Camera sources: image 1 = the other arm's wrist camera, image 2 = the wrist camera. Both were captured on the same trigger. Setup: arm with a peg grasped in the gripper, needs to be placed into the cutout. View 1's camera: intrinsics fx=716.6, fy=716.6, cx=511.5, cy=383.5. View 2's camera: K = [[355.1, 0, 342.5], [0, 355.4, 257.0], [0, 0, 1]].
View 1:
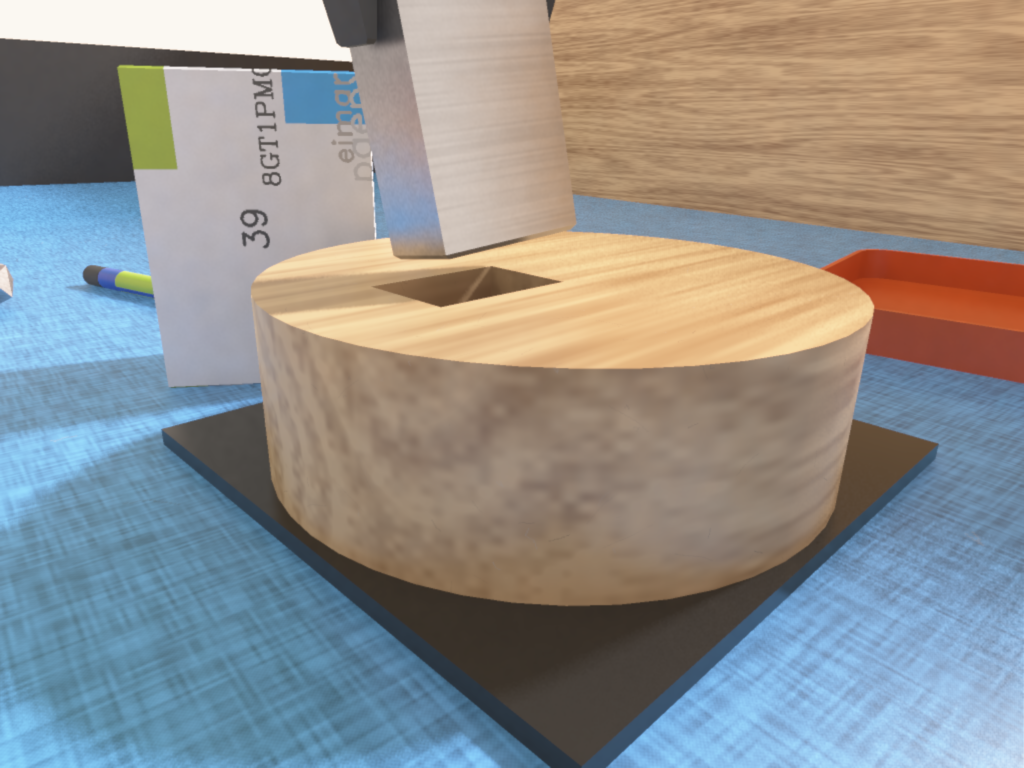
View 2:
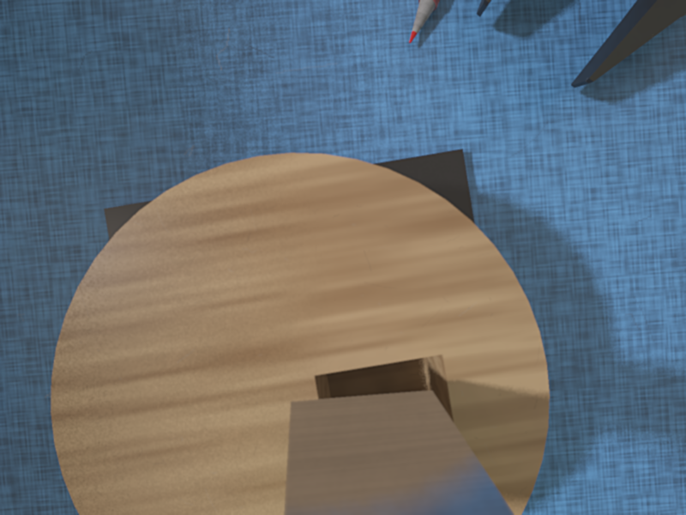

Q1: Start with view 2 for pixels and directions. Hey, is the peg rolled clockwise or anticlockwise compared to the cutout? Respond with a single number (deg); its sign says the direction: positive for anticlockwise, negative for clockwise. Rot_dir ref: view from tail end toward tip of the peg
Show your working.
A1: Across its tip, its midline runs from (297, 441) to (425, 429)
Matched to the cutout, that would run from (298, 449) to (424, 421)
So it's rolled about 8° clockwise
=> -8

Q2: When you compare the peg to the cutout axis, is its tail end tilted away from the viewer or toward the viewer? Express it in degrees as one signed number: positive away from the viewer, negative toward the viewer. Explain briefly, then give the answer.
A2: If it were straight, the peg would be seen about 28° from end-on
It's seen about 38° from end-on
Its tail end leans 38 - 28 = 10° away from the viewer, so its tip points toward the viewer
=> 10

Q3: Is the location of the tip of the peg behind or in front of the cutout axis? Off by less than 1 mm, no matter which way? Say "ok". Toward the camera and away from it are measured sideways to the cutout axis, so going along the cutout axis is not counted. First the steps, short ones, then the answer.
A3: View 2: tip at (362, 435), cutout at (385, 407)
View 1: tip at (485, 244), cutout at (469, 284)
Let g be the gap along the axis, d the offset away from view 2's camera, and s the offset to the right in view 2
s ≈ -7.6 mm
In view 2 it looks 5.1 mm out along the axis: 0.42 g + 0.91 d + 0.07 s = 5.1
In view 1 it looks 9.3 mm out along the axis: 0.98 g + 0.16 d - 0.15 s = 9.3
Solving: g = 7.9 mm, d = 2.5 mm
=> Behind

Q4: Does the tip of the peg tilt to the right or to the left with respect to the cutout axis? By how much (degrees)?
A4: 5 deg left

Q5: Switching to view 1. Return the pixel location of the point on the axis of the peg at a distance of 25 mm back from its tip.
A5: (466, 134)

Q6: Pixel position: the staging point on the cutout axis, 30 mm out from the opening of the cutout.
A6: (468, 148)

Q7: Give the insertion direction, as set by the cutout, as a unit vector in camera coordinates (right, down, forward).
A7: [-0.02, 0.94, 0.35]

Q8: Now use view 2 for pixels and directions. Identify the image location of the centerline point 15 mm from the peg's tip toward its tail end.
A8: (373, 479)

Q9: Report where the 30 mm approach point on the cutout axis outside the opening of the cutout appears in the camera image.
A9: (402, 472)

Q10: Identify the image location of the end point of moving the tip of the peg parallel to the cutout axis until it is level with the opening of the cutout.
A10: (361, 420)

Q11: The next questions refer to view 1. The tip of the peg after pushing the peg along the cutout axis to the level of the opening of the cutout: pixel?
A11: (485, 277)
